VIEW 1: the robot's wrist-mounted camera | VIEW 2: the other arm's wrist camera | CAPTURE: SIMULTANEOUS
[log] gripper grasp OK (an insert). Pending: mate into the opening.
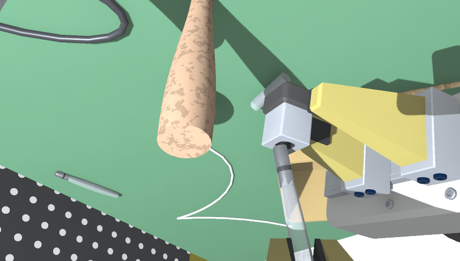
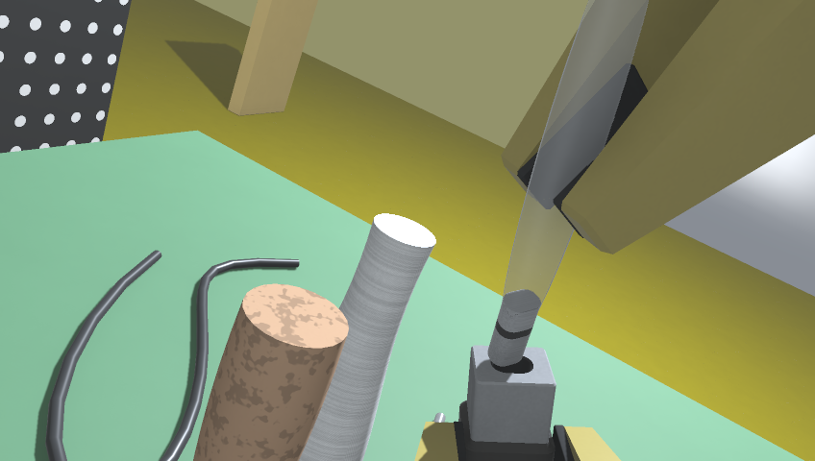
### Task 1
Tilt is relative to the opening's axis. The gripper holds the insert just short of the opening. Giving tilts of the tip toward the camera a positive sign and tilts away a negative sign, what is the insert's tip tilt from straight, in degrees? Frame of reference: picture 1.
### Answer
+4.2°

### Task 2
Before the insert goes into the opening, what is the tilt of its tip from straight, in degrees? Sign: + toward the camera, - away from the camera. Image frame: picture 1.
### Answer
+4.2°

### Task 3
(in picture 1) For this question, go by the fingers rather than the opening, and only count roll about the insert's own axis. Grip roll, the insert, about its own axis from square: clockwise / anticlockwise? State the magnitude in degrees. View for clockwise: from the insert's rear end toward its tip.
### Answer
0.7° clockwise

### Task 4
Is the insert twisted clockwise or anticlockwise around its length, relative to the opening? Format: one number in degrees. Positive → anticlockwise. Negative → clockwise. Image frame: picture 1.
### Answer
25.4

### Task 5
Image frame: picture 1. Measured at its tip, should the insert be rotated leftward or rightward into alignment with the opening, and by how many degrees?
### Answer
Rightward, 17.9°

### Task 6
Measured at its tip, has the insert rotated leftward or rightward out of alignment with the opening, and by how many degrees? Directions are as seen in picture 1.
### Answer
Leftward, 17.9°
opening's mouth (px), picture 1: (284, 145)
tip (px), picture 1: (279, 147)
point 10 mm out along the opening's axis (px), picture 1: (282, 168)
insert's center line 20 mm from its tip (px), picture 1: (289, 195)
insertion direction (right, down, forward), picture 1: [0.16, -0.91, 0.39]
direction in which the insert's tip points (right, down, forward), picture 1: [-0.15, -0.92, 0.35]
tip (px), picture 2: (504, 355)
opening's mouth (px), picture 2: (512, 363)
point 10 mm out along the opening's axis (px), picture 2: (516, 321)
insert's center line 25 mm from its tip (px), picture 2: (532, 267)
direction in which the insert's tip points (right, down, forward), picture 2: [-0.12, 0.76, 0.64]
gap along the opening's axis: 1 mm
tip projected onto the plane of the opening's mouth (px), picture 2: (504, 359)
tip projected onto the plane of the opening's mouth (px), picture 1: (279, 145)
